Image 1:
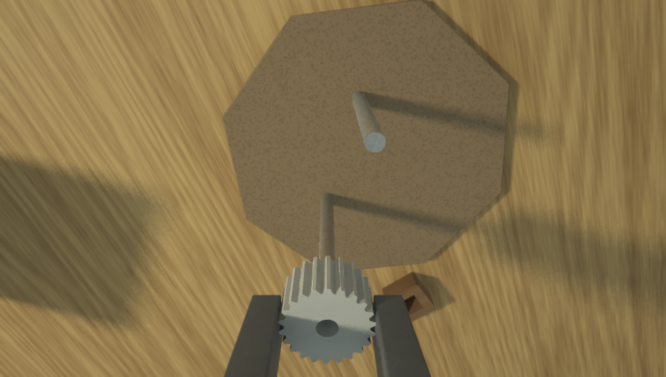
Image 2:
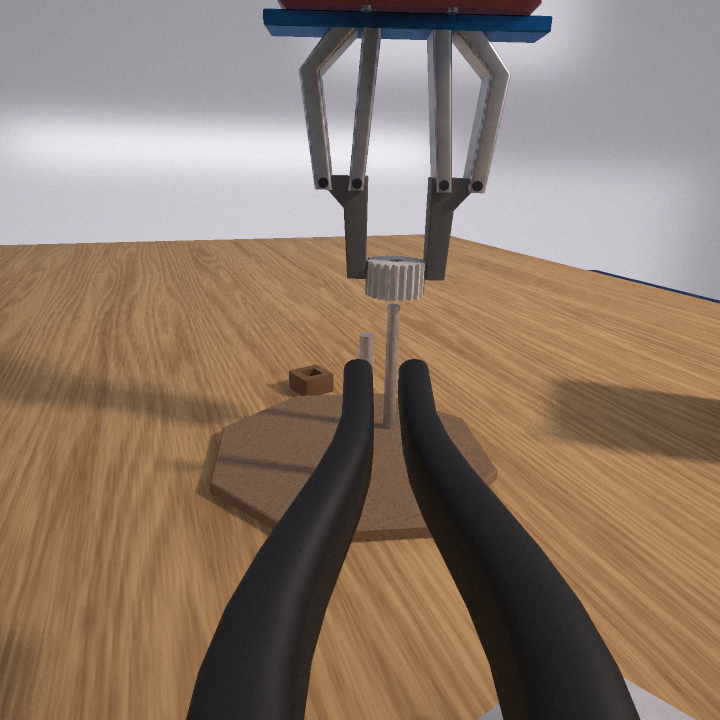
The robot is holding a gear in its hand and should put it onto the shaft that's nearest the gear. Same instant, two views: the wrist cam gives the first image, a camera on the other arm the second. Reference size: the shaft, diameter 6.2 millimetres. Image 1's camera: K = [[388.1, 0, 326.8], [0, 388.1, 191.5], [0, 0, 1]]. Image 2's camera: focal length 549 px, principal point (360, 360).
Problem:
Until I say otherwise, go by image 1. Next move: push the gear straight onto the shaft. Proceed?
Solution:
Yes. It's lined up and straight, so guide it straight on.
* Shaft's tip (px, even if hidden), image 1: (326, 281)
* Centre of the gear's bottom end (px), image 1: (327, 291)
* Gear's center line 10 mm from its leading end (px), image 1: (327, 312)
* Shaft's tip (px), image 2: (394, 305)
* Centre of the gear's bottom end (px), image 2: (394, 294)
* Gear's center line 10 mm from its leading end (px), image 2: (395, 274)
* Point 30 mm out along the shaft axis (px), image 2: (396, 244)
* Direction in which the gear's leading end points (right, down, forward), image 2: [-0.02, 0.94, 0.34]
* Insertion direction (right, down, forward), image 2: [-0.02, 0.94, 0.34]
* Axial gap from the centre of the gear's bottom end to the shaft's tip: 5.6 mm
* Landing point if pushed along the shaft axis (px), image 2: (393, 305)
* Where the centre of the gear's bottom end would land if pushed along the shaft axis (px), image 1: (327, 281)
